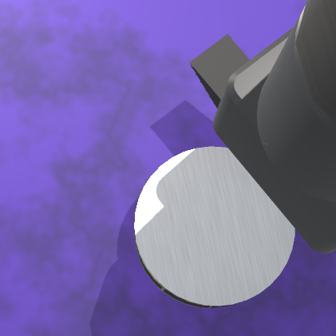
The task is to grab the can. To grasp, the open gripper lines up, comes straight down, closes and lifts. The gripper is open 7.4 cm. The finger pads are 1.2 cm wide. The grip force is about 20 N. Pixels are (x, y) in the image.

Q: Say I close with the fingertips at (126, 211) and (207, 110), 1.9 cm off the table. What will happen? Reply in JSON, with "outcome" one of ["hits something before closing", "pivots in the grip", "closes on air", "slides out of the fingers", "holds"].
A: {"outcome": "hits something before closing"}
